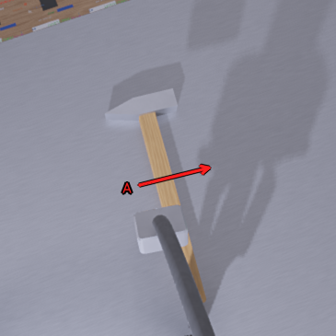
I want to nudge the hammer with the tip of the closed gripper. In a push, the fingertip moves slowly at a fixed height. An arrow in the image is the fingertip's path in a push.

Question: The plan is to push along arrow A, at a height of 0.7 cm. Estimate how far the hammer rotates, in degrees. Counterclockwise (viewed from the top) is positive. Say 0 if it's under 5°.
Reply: 43

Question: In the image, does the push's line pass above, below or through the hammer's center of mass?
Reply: Below it

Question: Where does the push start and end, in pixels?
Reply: From (139, 185) to (208, 167)
